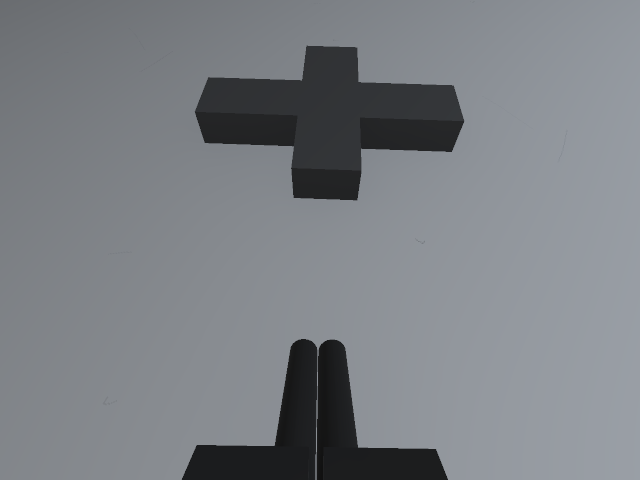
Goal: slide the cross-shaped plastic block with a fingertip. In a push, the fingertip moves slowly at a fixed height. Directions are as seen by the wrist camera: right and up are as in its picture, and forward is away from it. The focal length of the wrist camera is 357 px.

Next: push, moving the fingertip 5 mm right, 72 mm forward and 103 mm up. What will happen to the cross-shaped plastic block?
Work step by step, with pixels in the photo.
The push goes from (317, 363) to (329, 96).
In the photo, it goes mostly up.
The center of mass is at (328, 114). Projected to the push's height, it's at (329, 106).
The push's line passes through the center of mass.
Pushing up, through the center of mass, slides it with almost no turn.
Answer: It slides along with almost no turn.

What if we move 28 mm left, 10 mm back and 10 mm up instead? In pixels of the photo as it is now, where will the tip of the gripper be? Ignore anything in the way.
(203, 337)
